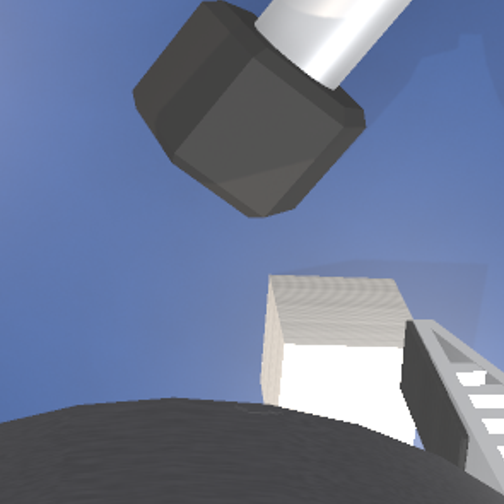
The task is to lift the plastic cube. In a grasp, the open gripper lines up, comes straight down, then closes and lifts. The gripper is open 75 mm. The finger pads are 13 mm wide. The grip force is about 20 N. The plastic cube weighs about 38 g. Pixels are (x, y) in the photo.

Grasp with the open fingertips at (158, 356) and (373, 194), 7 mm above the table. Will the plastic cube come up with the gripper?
No
